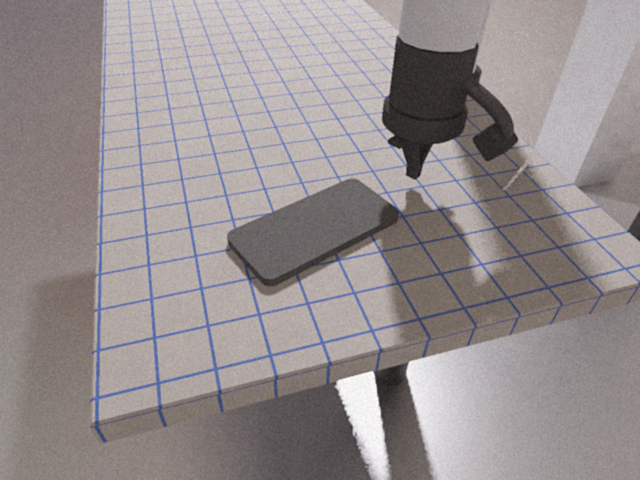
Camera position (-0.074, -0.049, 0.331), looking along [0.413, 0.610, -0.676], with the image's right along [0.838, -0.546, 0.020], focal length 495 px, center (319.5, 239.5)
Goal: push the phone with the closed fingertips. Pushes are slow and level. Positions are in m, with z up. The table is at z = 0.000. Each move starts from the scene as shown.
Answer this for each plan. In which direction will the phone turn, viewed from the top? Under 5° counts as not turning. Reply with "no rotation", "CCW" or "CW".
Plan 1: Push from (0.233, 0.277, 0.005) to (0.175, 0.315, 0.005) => CCW
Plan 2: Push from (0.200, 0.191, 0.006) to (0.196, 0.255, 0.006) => CCW
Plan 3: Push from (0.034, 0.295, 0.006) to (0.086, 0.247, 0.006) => CCW
